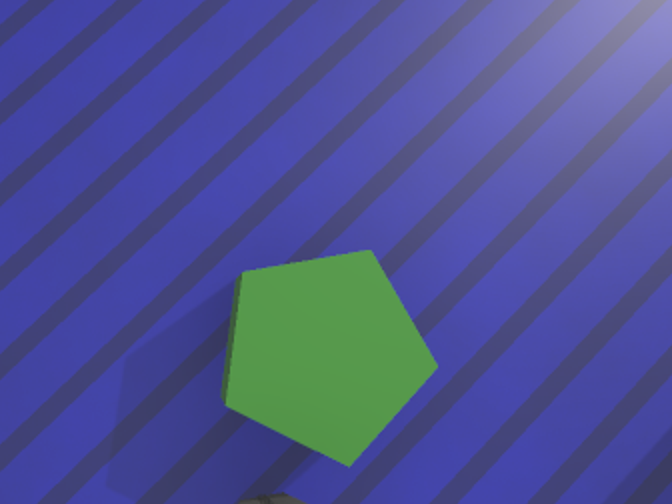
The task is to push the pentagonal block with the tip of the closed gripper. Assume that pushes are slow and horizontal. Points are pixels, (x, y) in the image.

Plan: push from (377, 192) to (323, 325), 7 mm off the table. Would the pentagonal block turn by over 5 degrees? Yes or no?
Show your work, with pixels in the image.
In the image, it goes mostly down.
The center of mass is at (316, 349). Projected to the push's height, it's at (312, 348).
The push's line passes through the center of mass.
Pushing down, through the center of mass, slides it with almost no turn.
Answer: No
